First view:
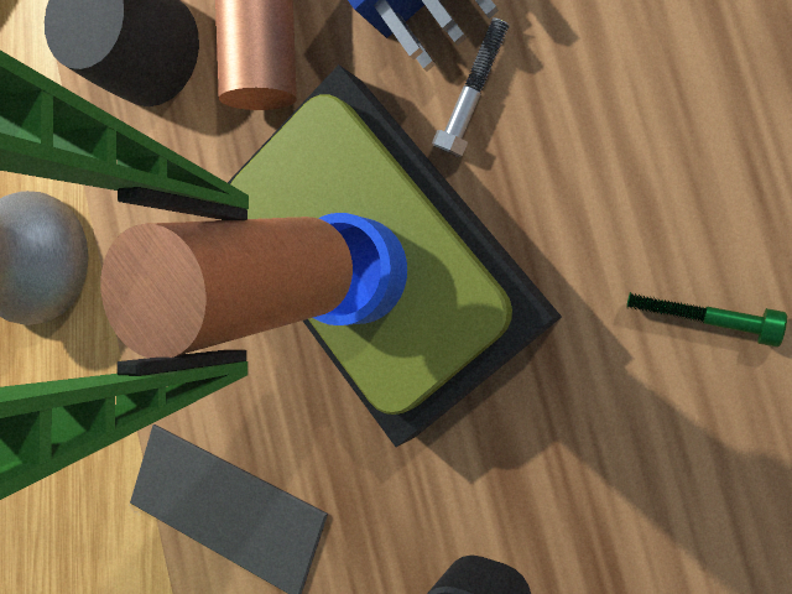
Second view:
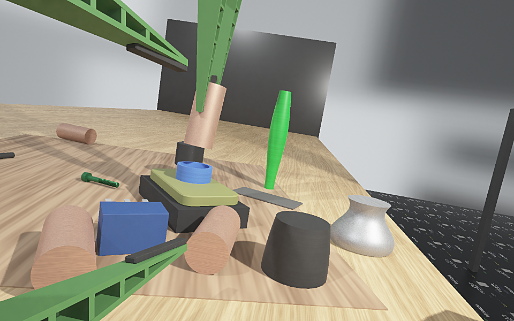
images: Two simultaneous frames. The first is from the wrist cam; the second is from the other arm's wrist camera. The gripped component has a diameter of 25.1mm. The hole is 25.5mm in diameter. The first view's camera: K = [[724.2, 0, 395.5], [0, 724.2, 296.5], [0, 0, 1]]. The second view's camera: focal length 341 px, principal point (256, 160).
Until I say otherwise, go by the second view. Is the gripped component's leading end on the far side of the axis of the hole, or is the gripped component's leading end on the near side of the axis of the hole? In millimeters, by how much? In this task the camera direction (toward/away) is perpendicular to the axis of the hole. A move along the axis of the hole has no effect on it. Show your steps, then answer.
The second view: tip at (197, 146), hole at (195, 165)
The first view: tip at (308, 266), hole at (337, 269)
Let g be the gap along the axis, d the offset away from the second view's camera, and s the offset to the right in the second view
s ≈ 0.0 mm
In the second view it looks 16.8 mm out along the axis: 0.98 g + 0.19 d = 16.8
In the first view it looks 0.1 mm across the axis (down is positive): 0.93 d + 0.36 s = 0.1
Solving: g = 17.1 mm, d = 0.1 mm
Final answer: far side, 0.1 mm
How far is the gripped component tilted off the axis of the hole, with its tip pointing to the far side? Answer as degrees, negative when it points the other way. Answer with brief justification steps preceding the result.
If it were straight, the gripped component would be seen about 82° from end-on
It's seen about 88° from end-on
Its back end leans 88 - 82 = 6° to the far side, so its tip points to the near side
Final answer: -6
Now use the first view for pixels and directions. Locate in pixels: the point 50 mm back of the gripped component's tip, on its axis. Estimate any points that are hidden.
(168, 289)
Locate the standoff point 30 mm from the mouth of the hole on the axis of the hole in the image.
(281, 264)
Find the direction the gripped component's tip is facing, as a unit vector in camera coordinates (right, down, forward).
[0.42, -0.12, 0.90]
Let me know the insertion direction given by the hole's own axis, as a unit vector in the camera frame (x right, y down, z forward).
[0.36, 0.00, 0.93]
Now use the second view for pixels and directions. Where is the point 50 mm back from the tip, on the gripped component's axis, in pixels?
(211, 90)
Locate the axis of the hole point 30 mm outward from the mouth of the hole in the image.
(199, 131)
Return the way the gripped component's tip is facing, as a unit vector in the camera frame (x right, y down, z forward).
[-0.24, 0.97, 0.03]
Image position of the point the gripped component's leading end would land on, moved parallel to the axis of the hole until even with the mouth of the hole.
(195, 165)
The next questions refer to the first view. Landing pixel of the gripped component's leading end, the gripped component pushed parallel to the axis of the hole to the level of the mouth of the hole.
(338, 269)
